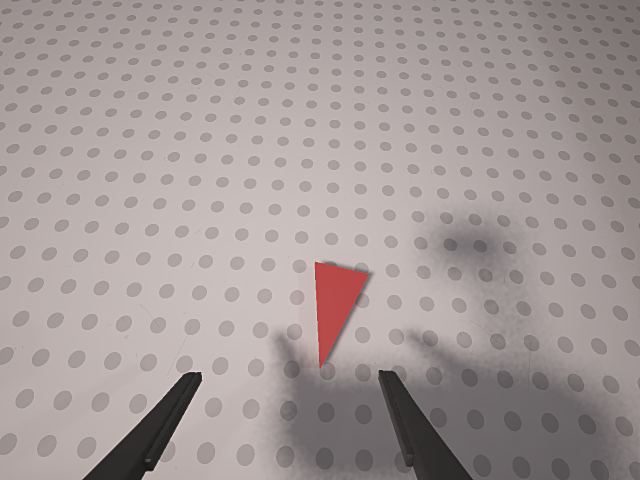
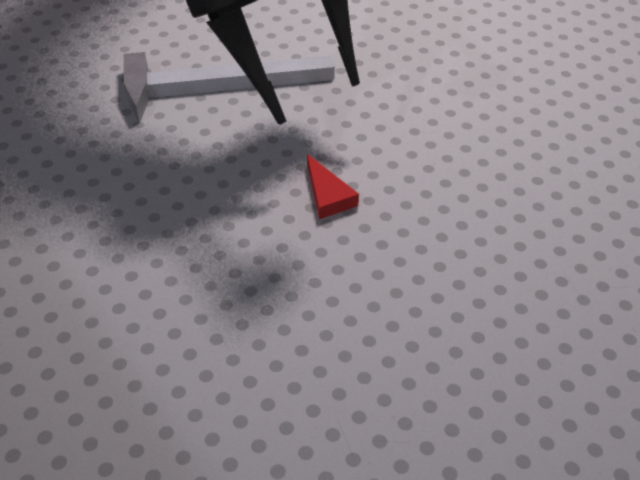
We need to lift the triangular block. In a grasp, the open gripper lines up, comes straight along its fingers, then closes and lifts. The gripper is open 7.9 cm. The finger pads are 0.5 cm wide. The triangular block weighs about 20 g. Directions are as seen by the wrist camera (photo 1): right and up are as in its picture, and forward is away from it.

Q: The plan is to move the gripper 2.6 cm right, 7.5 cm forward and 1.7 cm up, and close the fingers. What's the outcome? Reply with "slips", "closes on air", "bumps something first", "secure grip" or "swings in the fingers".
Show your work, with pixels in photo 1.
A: Open fingertips: (282, 300) and (391, 300)
Their height above the table: 0.7 cm
Way in: clear.
The fingers overlap it by 1.3 cm from their tips.
Width at the pads: 2.8 cm
Once gripped, the pads press on it about 15° from head-on.
Weight: about 20 g
Center of mass: (334, 300)
The pads can hold that.
Answer: secure grip

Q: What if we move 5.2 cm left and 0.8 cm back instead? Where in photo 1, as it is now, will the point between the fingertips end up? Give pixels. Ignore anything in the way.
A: (166, 383)

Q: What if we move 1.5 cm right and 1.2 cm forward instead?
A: (323, 363)

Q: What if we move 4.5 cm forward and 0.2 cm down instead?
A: (299, 342)

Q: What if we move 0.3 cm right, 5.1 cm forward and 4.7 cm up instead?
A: (303, 262)

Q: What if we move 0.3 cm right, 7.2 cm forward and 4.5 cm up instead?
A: (306, 262)

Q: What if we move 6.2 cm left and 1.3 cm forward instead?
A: (169, 361)

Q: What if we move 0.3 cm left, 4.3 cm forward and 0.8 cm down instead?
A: (293, 353)
